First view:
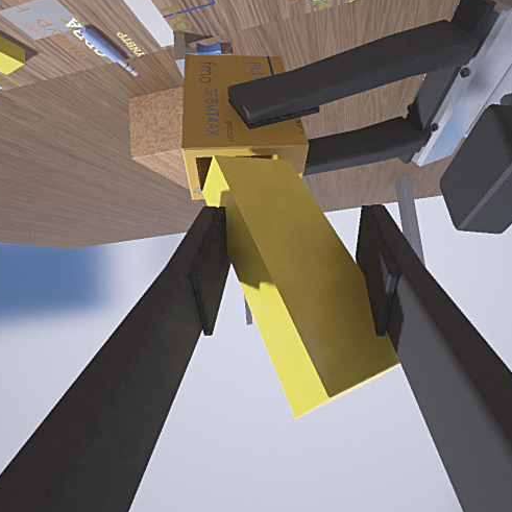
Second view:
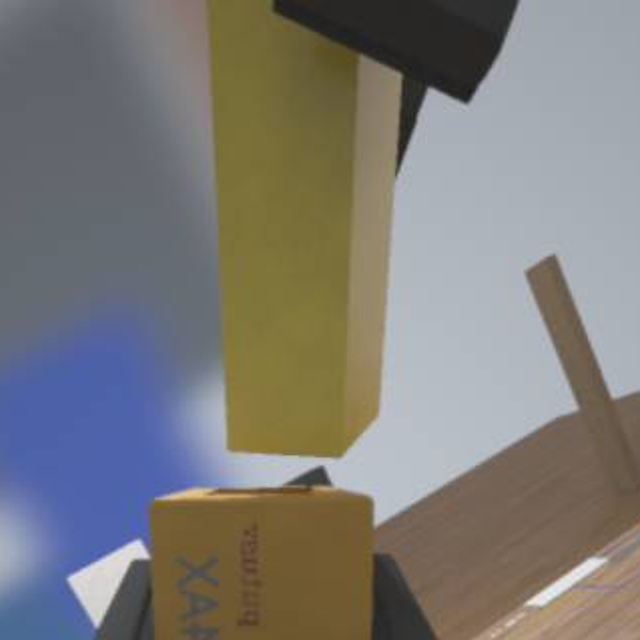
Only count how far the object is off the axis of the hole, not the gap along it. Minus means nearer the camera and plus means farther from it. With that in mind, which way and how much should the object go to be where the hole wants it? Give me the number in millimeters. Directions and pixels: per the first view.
+7.3 mm
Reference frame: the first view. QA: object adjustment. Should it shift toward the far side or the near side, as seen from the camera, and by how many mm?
Far side, 7.3 mm
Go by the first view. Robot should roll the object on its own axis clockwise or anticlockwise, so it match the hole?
anticlockwise
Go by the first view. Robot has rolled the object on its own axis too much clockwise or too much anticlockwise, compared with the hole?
clockwise
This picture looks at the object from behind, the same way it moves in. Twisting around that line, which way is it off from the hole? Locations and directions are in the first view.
Clockwise.
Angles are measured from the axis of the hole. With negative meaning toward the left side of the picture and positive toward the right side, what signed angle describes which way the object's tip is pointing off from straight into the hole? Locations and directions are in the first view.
-15°
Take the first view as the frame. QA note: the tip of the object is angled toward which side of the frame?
Left
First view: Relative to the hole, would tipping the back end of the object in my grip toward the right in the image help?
No
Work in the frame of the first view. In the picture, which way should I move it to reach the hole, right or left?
left
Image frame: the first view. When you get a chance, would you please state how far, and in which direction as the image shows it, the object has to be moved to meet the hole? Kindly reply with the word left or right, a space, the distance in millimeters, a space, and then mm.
left 3.0 mm
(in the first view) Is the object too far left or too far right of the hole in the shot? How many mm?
Right, 3.0 mm
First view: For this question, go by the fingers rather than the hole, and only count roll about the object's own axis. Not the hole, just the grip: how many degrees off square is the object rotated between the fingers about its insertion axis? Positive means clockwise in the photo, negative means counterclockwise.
27°
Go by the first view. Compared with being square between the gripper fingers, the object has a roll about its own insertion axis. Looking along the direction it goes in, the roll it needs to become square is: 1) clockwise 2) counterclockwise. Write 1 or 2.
2
